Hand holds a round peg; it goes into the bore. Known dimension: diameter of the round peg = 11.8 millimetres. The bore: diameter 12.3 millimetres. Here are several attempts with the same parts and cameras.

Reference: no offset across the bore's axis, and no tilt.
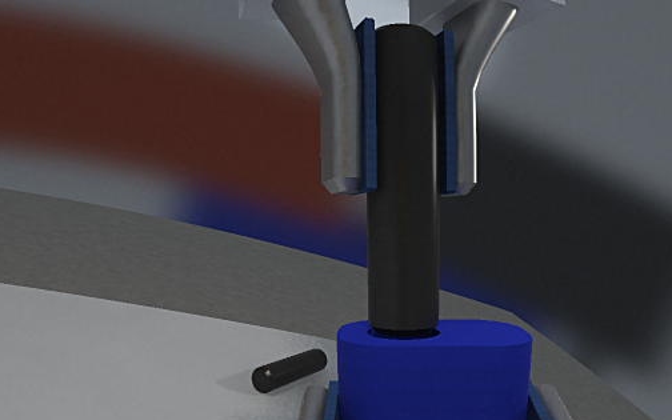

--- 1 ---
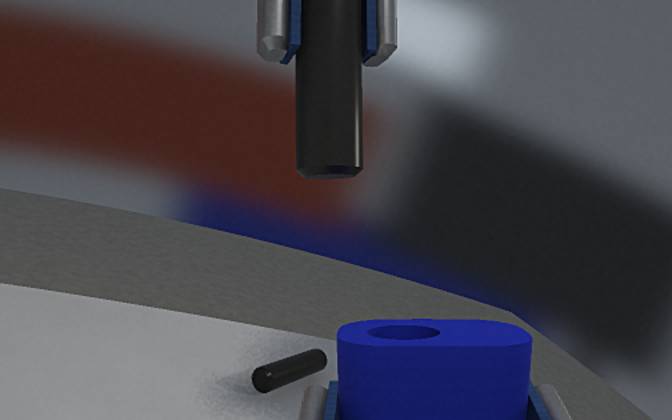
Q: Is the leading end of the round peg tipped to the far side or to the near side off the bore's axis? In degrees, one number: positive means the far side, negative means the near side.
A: 0
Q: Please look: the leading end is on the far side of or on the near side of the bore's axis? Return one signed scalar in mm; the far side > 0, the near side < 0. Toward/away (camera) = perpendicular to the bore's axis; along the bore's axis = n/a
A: 8.1
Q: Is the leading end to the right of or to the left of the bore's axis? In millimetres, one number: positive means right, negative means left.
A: -12.3
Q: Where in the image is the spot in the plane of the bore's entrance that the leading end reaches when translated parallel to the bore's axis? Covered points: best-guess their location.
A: [333, 324]

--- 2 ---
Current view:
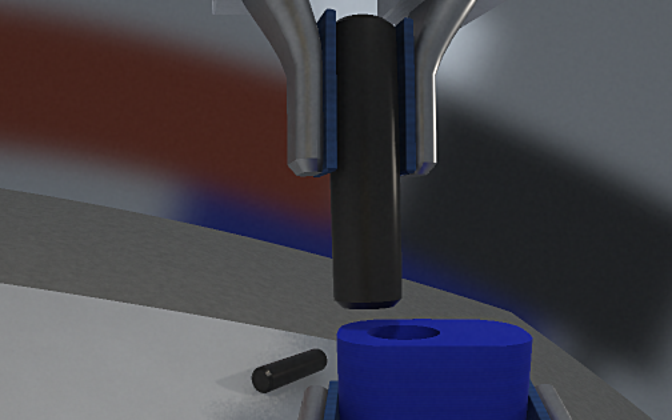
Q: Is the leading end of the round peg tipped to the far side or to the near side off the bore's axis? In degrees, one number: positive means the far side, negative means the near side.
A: -2
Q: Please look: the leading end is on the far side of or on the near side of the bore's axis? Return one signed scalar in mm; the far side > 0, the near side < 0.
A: 3.4
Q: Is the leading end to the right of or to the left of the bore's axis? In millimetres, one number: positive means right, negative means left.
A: -6.0
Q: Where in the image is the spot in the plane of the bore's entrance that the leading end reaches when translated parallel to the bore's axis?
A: [368, 328]

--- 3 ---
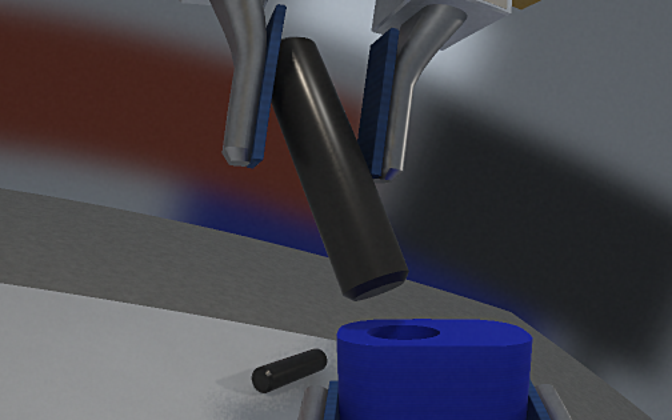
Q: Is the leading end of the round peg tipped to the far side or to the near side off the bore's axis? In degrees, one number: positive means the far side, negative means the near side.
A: -15
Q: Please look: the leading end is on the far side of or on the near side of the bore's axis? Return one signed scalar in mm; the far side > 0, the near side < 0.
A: 0.7
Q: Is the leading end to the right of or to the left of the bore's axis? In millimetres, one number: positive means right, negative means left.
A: -4.1
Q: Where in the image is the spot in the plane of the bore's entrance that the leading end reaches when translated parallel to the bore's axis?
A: [379, 331]

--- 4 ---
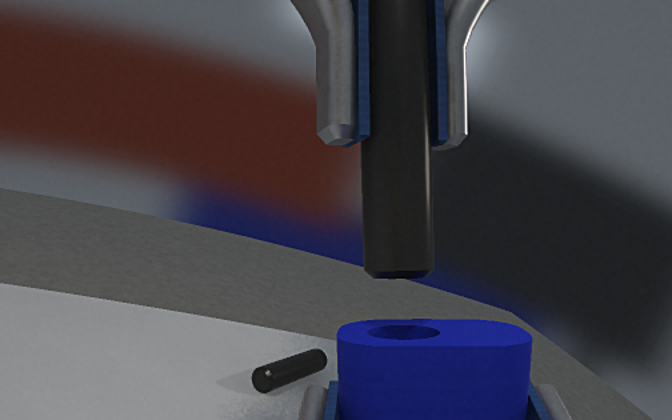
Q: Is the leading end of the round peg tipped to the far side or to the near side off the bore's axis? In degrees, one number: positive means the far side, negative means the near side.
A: -2
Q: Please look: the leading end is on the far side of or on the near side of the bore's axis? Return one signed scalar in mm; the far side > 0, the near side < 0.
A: 2.0
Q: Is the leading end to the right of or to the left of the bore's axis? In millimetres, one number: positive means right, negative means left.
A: -0.7
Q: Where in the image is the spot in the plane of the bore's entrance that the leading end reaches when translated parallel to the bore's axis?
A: [399, 329]
